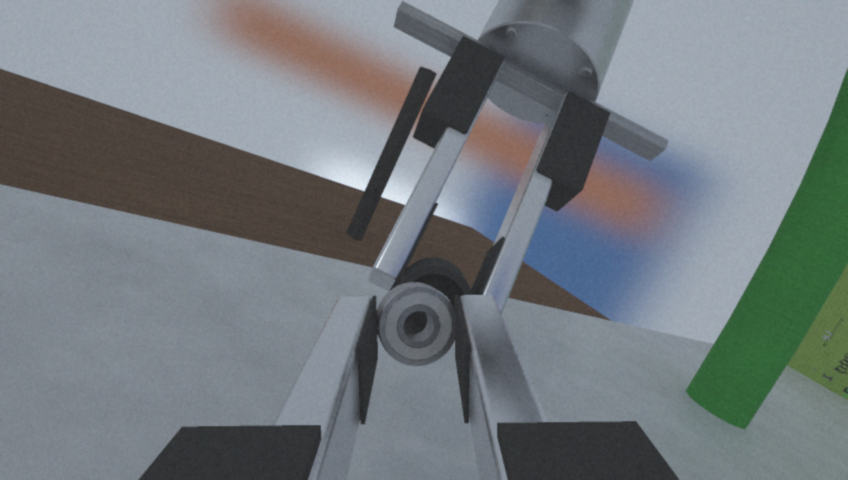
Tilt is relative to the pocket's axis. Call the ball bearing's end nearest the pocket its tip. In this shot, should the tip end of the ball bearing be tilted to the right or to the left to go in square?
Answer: It should be tilted to the right.
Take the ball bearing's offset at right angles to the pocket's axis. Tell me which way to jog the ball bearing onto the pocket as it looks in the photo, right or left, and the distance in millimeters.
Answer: Right, 6.3 millimeters
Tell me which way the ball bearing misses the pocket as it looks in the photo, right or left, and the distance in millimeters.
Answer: Left, 6.3 millimeters
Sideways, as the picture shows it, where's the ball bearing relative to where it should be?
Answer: Too far left
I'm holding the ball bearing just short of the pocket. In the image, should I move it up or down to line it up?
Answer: down
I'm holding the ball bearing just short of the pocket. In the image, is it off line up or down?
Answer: up
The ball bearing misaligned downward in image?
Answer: No
